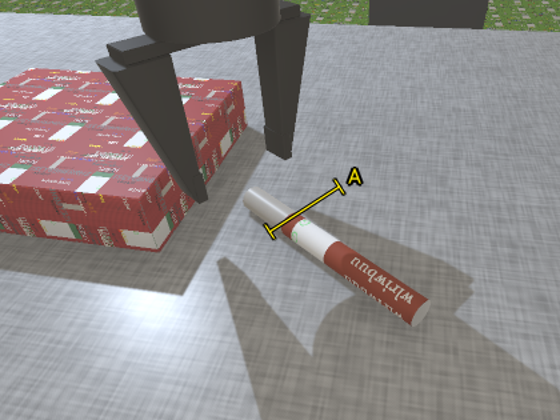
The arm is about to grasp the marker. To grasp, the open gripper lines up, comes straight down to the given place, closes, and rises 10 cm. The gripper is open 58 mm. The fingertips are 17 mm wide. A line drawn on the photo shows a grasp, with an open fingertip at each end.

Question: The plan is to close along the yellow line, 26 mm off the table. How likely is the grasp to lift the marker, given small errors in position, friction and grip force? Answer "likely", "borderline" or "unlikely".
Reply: unlikely
